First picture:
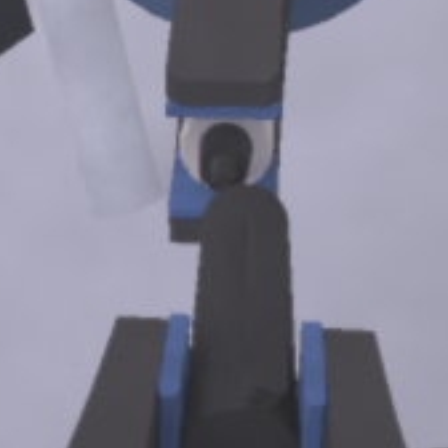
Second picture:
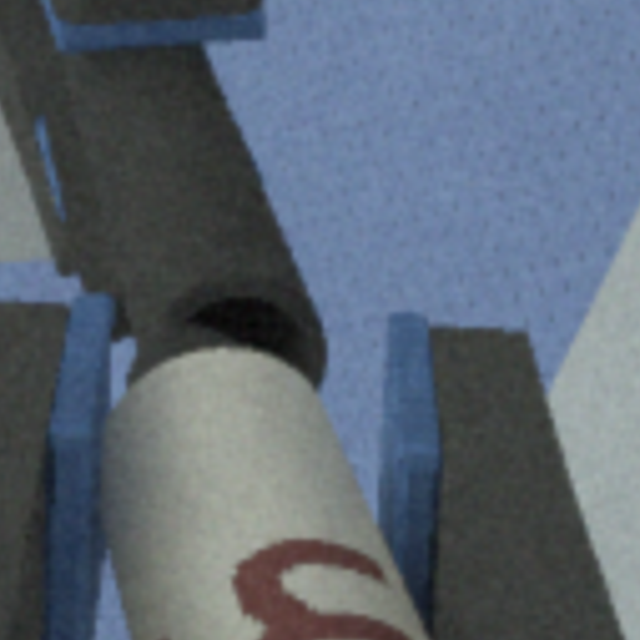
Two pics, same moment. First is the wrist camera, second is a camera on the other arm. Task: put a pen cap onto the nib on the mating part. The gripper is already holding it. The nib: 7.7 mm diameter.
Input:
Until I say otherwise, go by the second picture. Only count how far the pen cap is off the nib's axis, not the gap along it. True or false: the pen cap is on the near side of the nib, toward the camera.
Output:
False
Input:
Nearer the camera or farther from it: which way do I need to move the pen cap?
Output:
Nearer the camera.
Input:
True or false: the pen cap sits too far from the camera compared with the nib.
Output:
True
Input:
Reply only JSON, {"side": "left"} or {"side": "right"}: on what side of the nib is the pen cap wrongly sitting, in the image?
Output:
{"side": "right"}
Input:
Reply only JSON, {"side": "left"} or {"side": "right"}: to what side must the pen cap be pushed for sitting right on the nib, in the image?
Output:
{"side": "left"}
